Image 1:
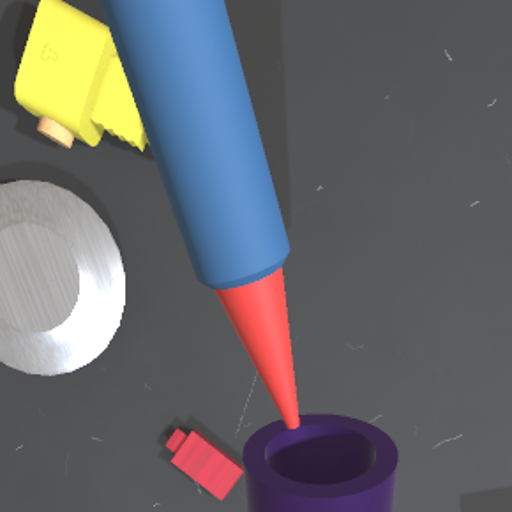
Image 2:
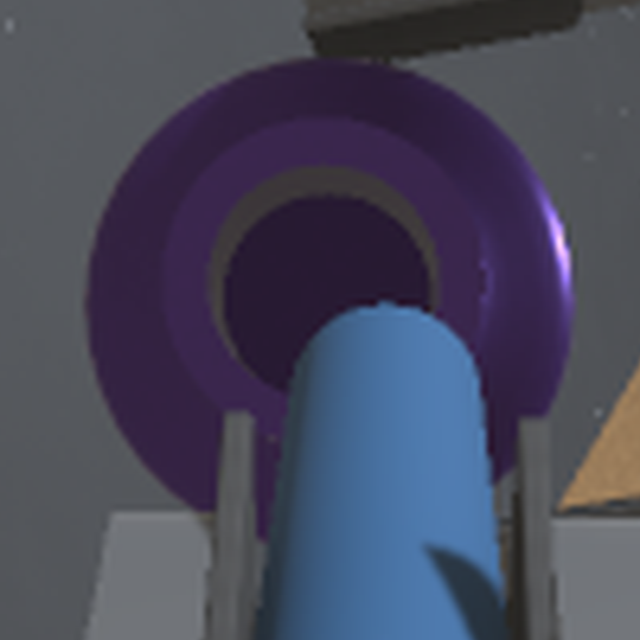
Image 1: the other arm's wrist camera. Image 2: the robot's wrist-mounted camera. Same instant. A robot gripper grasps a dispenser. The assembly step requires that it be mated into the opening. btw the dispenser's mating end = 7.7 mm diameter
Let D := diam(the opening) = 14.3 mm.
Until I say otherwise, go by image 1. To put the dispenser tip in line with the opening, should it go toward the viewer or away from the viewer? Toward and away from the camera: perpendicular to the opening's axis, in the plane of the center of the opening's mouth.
away
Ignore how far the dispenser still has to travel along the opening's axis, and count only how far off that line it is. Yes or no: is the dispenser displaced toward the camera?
Yes
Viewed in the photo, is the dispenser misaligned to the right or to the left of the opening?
Left
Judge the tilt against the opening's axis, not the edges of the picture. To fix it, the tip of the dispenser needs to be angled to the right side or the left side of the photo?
It needs to be angled to the left side.
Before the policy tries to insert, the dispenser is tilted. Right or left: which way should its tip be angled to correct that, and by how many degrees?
Left, 15 degrees
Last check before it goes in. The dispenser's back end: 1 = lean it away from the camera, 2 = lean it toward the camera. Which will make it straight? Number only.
2
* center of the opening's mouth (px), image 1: (320, 452)
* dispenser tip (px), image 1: (293, 425)
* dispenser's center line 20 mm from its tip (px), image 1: (239, 249)
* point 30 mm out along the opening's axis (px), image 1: (323, 188)
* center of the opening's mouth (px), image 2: (323, 282)
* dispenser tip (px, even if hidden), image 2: (386, 321)
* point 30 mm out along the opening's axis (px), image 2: (314, 242)
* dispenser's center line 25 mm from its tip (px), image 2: (384, 430)
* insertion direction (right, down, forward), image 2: [0.02, -0.11, 0.99]
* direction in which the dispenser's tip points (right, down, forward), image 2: [0.03, -0.37, 0.93]
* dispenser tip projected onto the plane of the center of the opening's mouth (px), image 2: (386, 326)
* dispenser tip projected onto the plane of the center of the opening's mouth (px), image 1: (294, 467)
